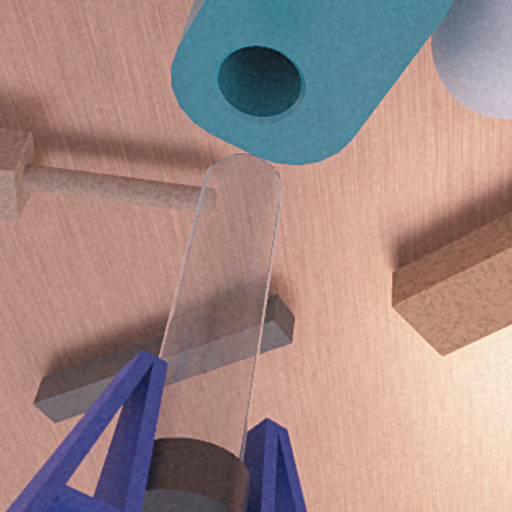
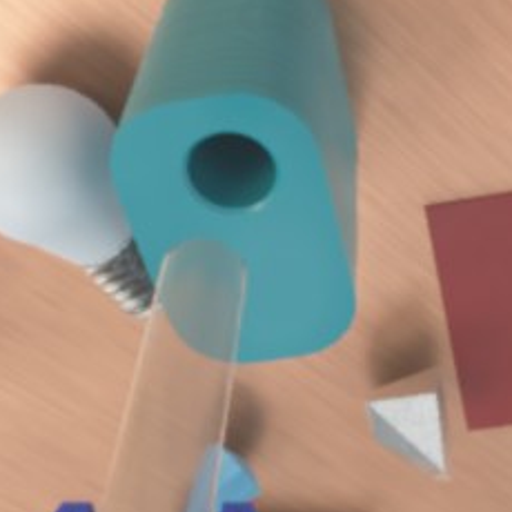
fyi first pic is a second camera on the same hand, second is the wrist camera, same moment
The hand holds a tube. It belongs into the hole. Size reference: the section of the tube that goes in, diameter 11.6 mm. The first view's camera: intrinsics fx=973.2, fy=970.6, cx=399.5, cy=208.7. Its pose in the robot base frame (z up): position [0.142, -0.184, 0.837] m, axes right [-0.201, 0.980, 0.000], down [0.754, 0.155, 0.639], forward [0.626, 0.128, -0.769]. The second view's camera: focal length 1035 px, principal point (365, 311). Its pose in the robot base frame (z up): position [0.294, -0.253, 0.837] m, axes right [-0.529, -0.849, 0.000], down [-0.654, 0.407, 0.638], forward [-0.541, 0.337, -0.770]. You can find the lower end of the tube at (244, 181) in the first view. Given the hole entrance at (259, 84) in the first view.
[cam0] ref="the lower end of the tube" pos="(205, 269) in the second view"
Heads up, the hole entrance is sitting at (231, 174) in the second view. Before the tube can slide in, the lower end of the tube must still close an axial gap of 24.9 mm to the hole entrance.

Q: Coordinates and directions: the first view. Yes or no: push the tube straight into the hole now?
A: Yes. It's lined up and straight, so push it straight in.
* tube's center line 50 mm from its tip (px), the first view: (187, 467)
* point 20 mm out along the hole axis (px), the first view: (244, 156)
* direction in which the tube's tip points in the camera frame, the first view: [0.00, -0.64, 0.77]
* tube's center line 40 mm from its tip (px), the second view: (160, 495)
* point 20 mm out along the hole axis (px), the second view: (217, 250)
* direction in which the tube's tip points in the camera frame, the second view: [0.00, -0.64, 0.77]
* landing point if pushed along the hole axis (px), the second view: (224, 172)
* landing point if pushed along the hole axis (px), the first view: (262, 89)
